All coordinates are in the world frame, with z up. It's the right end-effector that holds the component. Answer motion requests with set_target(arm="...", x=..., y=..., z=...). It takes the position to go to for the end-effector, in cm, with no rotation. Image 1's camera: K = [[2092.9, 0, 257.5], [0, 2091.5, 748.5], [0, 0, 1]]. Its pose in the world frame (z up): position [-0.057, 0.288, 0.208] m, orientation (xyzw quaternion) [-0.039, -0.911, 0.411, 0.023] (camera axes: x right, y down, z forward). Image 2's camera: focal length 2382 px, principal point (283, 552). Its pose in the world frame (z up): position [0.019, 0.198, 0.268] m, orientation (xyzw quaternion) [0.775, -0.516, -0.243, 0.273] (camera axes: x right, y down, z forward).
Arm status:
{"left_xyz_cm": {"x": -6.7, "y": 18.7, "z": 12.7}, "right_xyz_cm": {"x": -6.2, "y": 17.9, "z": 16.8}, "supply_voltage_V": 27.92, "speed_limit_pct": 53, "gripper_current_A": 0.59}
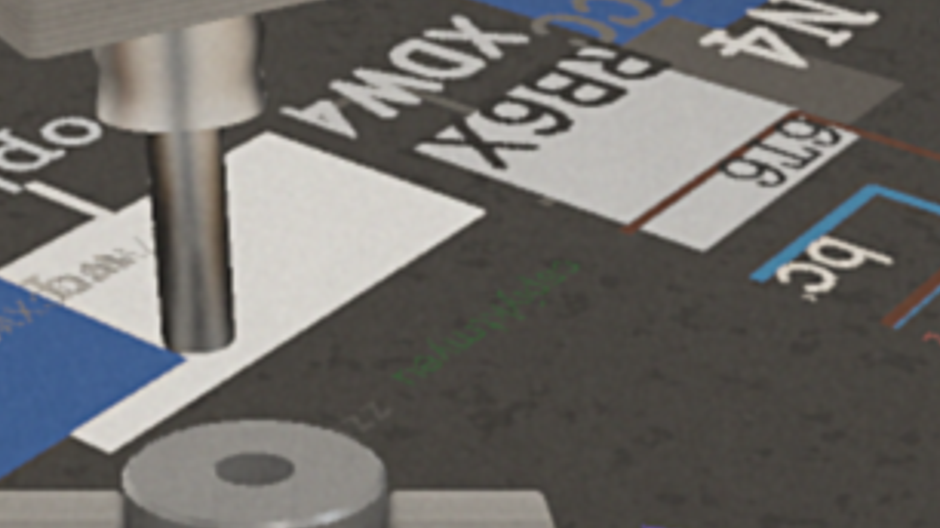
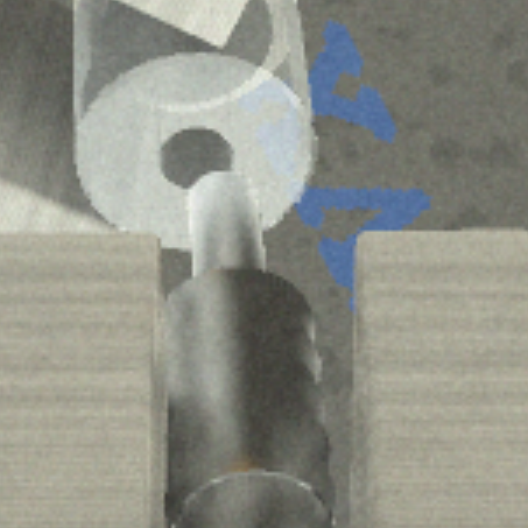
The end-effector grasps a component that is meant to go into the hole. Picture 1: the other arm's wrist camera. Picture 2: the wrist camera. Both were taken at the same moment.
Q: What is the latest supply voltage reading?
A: 27.92 V
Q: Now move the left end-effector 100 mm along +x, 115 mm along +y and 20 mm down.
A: set_target(arm="left", x=3.3, y=30.2, z=10.7)
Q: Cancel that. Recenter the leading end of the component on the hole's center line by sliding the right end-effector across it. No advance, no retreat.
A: set_target(arm="right", x=-6.5, y=17.9, z=16.8)
